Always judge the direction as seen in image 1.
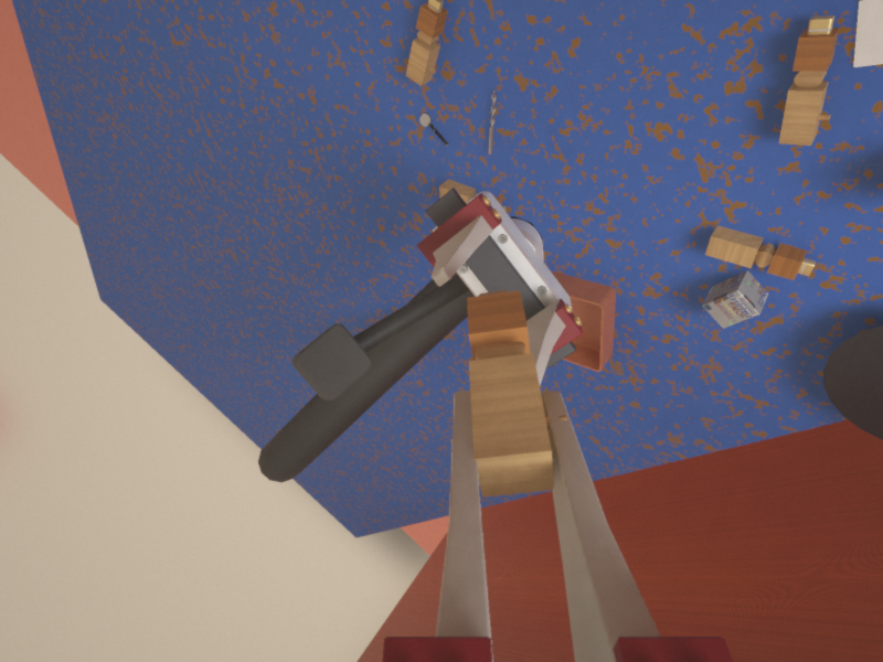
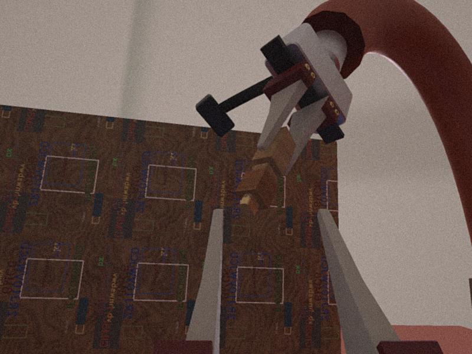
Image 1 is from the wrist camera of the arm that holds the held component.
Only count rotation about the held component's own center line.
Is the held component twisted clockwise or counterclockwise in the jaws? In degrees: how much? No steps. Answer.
9.8 degrees counterclockwise
